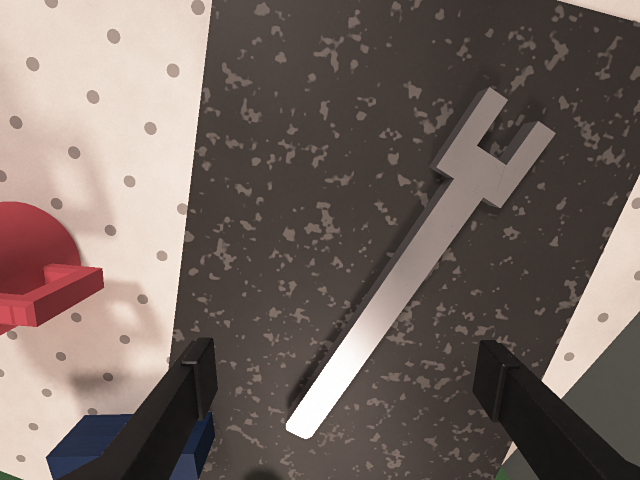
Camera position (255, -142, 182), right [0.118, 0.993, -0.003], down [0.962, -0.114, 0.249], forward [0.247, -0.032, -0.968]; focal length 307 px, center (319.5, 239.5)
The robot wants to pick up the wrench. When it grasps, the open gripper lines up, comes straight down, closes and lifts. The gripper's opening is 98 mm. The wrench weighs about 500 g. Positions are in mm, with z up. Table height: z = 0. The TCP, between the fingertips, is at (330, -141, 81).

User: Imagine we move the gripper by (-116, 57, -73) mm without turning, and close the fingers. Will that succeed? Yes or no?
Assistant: No
